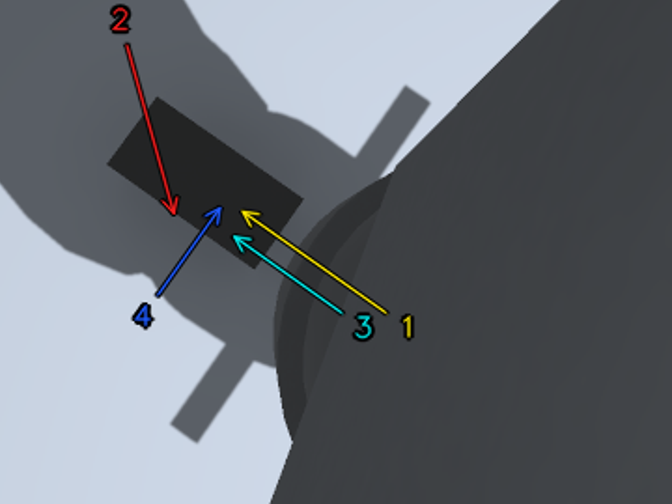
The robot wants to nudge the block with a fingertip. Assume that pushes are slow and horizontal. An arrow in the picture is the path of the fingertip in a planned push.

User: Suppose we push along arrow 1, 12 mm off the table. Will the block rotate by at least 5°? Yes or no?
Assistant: No
